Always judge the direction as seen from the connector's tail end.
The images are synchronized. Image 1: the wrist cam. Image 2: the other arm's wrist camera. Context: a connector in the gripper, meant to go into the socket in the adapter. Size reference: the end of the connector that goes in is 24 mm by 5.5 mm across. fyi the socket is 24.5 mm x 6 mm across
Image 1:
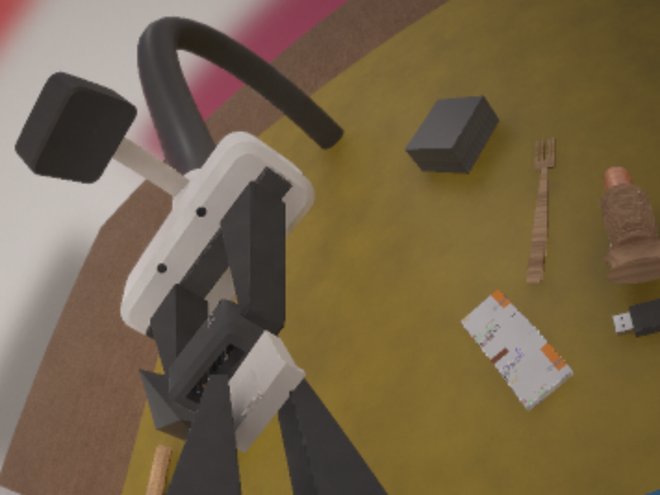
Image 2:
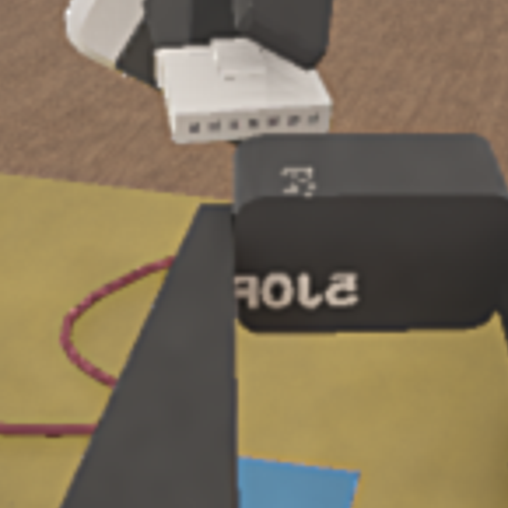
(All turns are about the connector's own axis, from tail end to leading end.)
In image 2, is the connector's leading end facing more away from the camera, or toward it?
toward
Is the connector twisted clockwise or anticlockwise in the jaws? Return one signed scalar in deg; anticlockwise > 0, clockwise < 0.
-31
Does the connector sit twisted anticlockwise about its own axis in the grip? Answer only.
no
